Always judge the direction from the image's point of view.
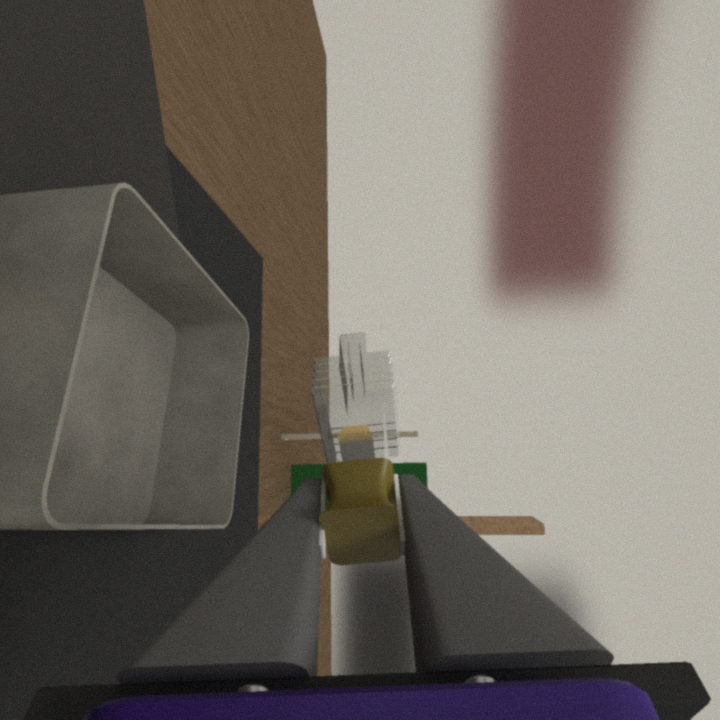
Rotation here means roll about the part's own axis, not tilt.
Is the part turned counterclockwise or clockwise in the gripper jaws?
counterclockwise
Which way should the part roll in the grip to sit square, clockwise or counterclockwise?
clockwise
